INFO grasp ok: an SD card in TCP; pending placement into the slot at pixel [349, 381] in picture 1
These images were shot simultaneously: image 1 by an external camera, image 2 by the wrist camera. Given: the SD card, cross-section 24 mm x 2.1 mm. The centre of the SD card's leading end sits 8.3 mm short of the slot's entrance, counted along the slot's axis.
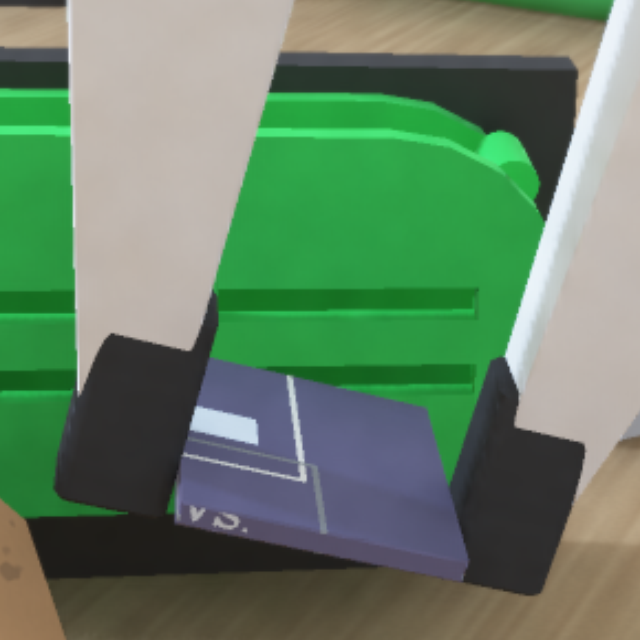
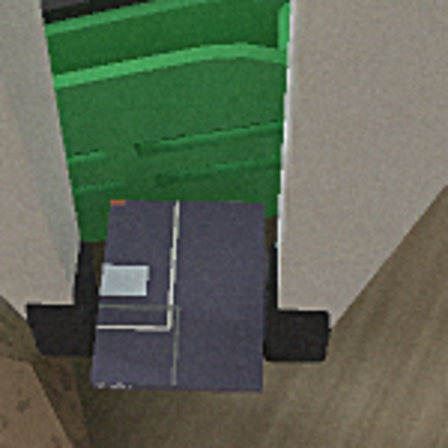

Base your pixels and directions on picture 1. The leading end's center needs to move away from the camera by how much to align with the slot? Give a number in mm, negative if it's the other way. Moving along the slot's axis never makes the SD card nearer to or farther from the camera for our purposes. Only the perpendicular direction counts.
3.6
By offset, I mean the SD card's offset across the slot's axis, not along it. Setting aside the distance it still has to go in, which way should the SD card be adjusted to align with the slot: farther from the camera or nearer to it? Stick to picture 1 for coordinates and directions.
Farther
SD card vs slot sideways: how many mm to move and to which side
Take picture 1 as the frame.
4.5 mm, right
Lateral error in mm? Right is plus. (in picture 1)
-4.5 mm
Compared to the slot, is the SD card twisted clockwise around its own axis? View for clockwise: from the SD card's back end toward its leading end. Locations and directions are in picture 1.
yes
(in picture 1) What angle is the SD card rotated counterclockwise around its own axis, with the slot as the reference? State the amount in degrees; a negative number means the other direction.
-15
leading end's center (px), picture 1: [302, 388]
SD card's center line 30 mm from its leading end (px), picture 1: [323, 532]
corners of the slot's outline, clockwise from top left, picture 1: [219, 367], [475, 363], [474, 394], [220, 399]
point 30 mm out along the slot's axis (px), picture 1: [376, 516]
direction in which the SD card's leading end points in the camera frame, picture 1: [-0.20, -0.44, 0.88]
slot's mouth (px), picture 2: [225, 170]
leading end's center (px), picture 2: [187, 204]
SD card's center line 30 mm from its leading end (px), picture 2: [177, 375]
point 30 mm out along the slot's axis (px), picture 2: [219, 330]
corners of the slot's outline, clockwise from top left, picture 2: [148, 175], [298, 152], [303, 165], [155, 187]
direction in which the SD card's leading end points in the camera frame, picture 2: [0.03, -0.84, 0.55]
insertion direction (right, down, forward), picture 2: [0.03, -0.84, 0.55]
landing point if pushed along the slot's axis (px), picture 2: [190, 164]
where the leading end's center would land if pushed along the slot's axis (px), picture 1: [297, 355]
